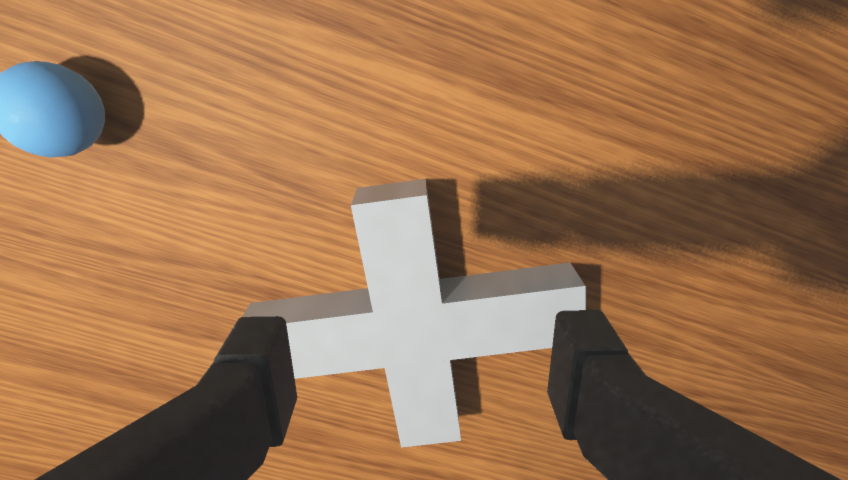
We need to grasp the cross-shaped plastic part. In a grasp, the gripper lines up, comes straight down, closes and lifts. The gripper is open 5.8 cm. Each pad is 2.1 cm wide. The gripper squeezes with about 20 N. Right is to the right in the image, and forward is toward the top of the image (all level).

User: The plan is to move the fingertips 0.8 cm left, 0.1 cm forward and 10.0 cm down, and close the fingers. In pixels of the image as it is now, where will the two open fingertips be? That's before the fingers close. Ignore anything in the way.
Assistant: (328, 206) and (469, 203)

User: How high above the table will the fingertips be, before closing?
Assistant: 0.5 cm

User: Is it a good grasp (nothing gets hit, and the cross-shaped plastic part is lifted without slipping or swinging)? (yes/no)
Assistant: yes

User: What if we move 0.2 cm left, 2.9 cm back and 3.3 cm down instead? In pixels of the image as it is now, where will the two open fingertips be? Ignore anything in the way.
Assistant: (321, 368) and (507, 365)

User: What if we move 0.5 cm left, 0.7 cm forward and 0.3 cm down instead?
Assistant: (271, 324) and (530, 319)

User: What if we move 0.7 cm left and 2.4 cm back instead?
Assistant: (275, 441) and (513, 436)

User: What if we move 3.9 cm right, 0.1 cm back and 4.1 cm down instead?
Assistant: (452, 274) and (643, 271)
